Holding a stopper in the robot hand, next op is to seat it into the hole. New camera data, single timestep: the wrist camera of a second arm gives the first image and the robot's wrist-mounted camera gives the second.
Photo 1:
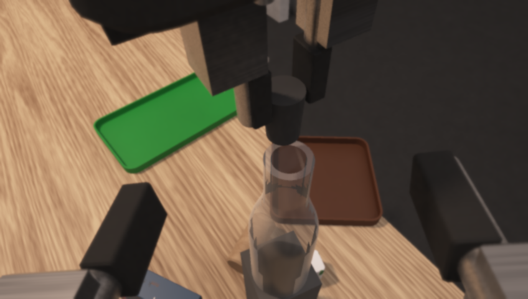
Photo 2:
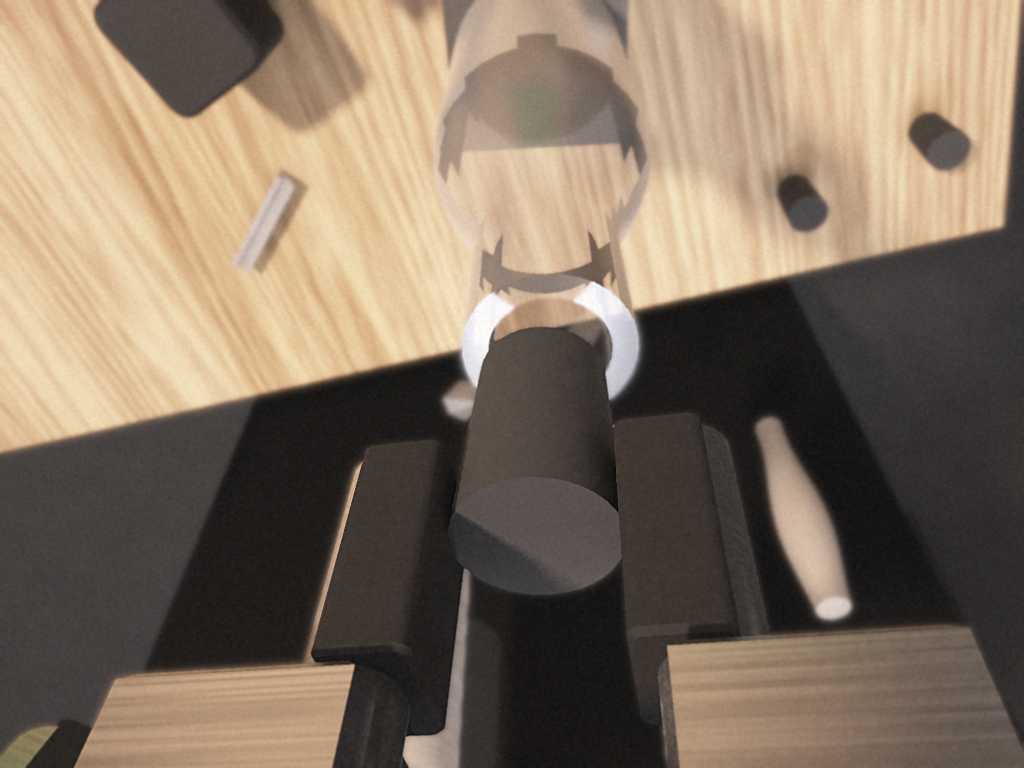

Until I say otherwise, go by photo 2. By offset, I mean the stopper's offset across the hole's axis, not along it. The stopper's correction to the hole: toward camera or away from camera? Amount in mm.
Away from camera, 5 mm.
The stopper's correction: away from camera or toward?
Away from the camera.
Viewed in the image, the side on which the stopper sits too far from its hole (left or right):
Left
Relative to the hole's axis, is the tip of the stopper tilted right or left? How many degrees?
2 deg right
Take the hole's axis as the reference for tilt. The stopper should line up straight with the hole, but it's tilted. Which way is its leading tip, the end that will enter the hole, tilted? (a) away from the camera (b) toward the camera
b
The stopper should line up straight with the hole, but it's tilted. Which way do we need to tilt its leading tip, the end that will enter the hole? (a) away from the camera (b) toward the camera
a
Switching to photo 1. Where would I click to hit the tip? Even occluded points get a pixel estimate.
(282, 132)
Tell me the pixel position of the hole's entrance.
(288, 158)
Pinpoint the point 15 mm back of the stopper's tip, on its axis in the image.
(283, 107)
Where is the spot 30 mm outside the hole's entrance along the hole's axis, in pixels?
(293, 108)
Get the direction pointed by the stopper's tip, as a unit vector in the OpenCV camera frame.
[0.03, 0.61, 0.79]
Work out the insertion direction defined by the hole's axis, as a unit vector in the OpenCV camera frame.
[0.00, 0.65, 0.76]
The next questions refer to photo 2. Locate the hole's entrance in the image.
(550, 351)
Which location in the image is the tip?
(542, 377)
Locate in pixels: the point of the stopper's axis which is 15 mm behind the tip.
(539, 472)
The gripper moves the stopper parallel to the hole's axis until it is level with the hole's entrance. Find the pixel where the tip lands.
(540, 318)
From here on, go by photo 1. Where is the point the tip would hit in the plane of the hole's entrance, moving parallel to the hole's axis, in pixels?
(281, 151)
